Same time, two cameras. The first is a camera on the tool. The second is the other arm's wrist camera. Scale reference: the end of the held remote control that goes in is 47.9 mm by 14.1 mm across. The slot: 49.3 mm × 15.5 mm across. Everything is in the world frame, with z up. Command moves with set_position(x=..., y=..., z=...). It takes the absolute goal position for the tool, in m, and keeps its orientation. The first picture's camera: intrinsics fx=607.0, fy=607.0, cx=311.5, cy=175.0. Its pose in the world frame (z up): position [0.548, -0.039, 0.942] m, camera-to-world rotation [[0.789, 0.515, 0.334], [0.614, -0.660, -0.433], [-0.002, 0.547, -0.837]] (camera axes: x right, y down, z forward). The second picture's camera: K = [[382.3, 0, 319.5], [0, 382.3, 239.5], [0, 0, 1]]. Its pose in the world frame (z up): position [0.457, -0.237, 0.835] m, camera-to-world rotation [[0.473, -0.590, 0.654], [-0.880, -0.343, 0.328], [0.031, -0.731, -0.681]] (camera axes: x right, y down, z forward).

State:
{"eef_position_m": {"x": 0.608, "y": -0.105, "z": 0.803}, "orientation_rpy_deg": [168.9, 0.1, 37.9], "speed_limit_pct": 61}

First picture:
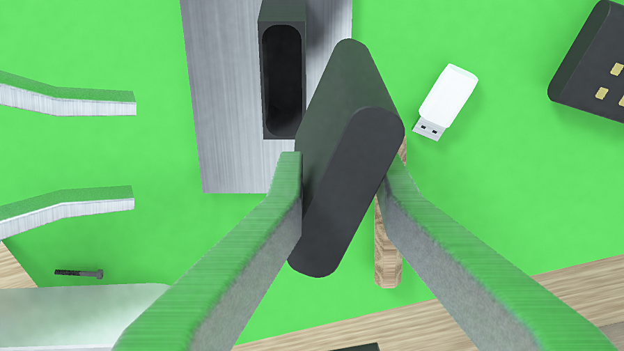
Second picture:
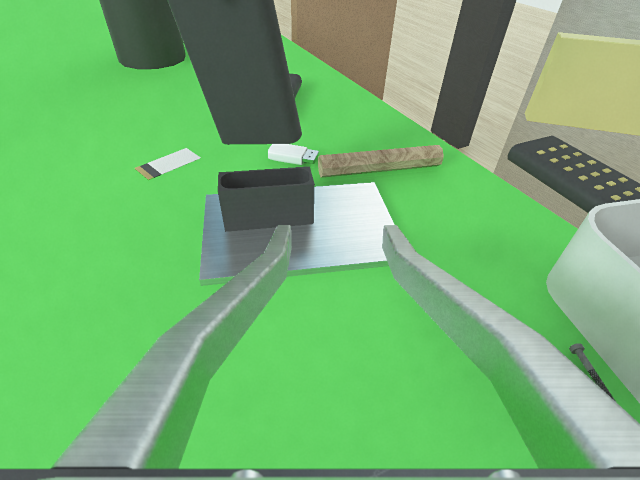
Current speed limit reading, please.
61%
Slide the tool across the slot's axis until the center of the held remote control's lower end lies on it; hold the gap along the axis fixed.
set_position(x=0.593, y=-0.117, z=0.803)
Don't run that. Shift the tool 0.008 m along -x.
set_position(x=0.600, y=-0.105, z=0.803)
